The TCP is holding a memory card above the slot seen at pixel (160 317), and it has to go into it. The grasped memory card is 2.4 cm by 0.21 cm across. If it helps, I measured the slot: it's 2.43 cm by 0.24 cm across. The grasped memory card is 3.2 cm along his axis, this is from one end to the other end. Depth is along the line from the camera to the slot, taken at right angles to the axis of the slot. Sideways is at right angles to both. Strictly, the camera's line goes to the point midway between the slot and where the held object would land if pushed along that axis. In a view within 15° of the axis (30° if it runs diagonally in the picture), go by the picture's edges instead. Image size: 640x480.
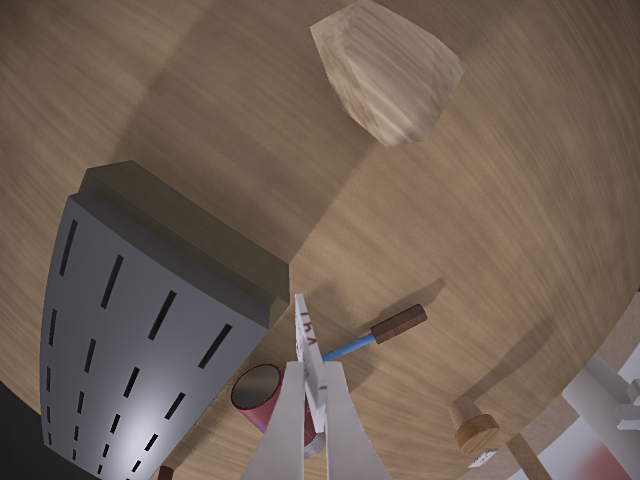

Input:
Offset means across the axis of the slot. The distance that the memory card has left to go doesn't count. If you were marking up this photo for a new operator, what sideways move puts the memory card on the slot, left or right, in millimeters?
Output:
Left, 43.6 mm
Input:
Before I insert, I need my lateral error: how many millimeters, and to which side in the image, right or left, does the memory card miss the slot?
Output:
43.6 mm, right
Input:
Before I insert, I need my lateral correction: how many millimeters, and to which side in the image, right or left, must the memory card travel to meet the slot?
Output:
43.6 mm, left
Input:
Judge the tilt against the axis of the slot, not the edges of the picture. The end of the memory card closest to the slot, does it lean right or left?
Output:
It leans left.
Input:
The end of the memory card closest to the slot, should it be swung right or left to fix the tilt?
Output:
It should be swung right.
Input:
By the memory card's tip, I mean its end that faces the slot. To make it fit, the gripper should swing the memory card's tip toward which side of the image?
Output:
Right
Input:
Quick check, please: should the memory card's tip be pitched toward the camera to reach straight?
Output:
No
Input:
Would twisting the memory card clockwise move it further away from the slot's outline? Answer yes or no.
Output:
No
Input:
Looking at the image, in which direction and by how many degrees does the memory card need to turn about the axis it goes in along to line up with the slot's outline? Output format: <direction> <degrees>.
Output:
clockwise 35.8
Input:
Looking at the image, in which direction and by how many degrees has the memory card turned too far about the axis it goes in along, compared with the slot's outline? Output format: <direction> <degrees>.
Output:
counterclockwise 35.8
